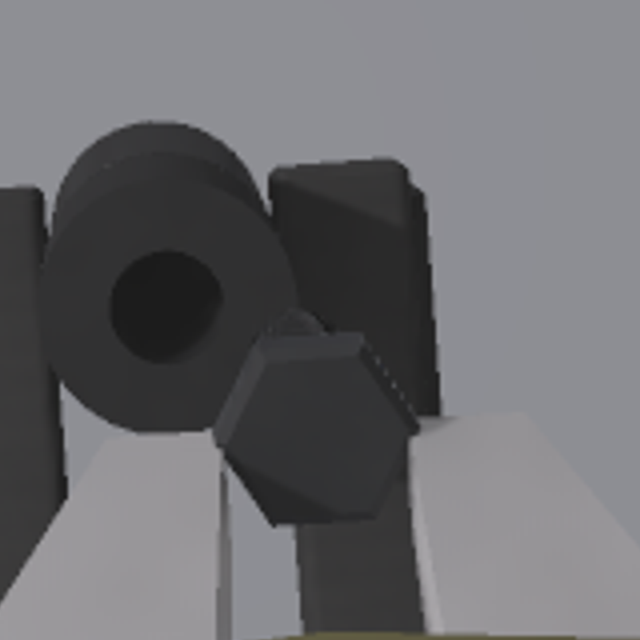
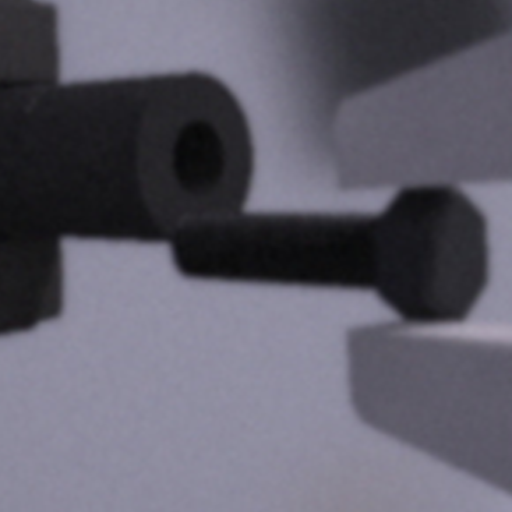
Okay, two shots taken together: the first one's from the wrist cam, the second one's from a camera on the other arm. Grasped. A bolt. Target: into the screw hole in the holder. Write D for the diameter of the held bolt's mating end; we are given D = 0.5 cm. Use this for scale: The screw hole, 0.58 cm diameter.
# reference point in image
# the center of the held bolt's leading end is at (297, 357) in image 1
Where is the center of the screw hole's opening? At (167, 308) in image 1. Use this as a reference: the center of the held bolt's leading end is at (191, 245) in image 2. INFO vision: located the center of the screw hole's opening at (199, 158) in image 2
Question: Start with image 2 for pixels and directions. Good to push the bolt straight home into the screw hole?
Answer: Not yet. Move the bolt 6 mm up in the image and 2 mm away from the camera. Then slide it straight in.

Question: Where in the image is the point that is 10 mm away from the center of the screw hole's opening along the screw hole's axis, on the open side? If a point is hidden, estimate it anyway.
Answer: (306, 156)

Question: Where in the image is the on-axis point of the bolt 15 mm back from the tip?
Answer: (367, 251)

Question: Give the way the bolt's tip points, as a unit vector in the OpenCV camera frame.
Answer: [-0.78, 0.03, 0.63]

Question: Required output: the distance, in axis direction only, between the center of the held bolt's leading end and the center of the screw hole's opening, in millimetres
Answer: 2

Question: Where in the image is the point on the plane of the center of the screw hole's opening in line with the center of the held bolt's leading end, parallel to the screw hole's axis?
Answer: (175, 244)

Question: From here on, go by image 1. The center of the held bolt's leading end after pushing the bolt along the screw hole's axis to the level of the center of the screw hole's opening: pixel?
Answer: (295, 352)
